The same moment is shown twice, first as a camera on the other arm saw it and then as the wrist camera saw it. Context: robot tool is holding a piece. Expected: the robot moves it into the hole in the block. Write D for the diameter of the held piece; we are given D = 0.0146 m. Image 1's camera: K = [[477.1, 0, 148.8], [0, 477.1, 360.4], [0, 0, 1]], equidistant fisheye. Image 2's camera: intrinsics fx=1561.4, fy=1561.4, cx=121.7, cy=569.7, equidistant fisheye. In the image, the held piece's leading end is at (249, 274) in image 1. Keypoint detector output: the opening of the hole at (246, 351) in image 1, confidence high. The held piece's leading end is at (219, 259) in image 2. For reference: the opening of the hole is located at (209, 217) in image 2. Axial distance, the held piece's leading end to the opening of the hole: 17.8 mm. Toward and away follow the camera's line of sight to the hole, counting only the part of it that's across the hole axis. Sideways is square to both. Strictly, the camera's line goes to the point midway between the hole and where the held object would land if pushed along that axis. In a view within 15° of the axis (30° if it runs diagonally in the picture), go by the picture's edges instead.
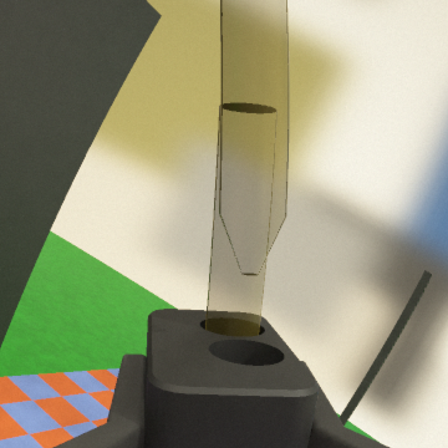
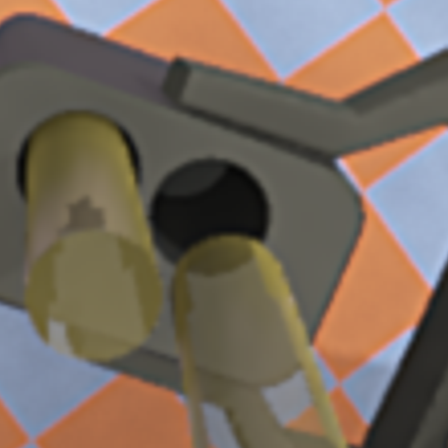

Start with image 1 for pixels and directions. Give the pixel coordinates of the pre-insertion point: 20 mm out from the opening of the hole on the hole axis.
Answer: (255, 265)
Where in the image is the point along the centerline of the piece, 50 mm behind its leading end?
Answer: (254, 49)
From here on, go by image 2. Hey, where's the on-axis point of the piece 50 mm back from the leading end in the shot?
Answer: (258, 410)
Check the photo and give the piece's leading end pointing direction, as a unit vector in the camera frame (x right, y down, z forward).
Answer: [-0.02, -0.49, 0.87]
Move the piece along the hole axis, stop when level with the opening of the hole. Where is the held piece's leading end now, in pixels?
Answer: (205, 223)
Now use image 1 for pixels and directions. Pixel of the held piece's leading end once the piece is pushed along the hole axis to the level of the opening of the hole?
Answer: (242, 351)
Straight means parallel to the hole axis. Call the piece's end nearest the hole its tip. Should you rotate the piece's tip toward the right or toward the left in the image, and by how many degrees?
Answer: Toward the left, 2°
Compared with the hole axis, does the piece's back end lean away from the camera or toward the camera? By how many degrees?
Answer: Away, 1 deg
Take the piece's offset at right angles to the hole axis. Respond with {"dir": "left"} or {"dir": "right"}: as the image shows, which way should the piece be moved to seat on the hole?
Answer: {"dir": "right"}
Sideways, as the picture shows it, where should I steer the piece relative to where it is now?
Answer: Further right
